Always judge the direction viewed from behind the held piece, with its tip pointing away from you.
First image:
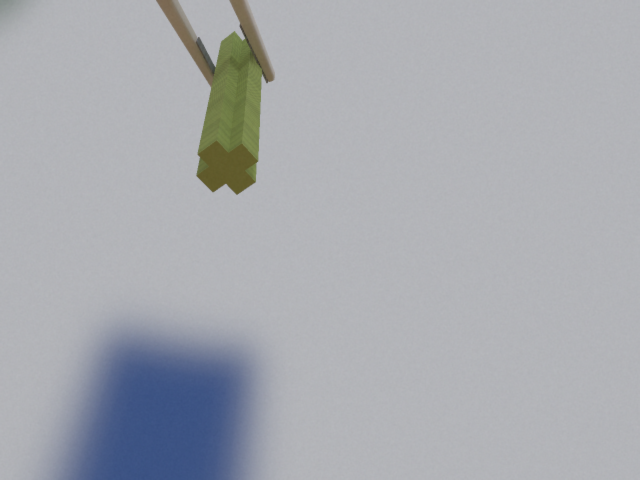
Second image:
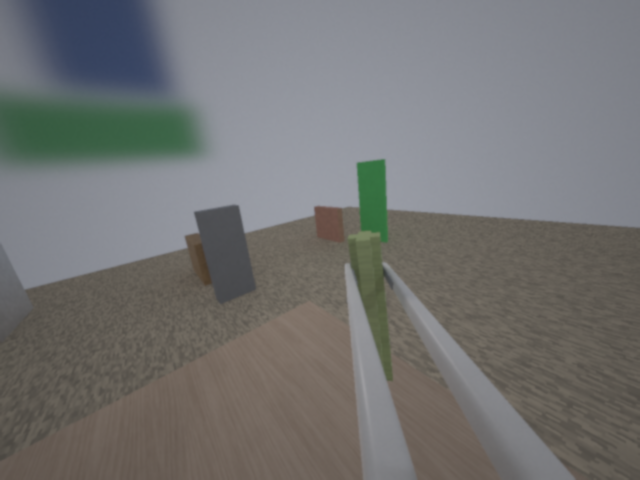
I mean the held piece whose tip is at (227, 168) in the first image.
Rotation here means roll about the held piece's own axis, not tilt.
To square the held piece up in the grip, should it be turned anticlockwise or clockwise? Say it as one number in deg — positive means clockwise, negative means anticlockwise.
-15
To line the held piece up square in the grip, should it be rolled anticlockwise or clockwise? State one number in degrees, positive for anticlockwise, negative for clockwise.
15
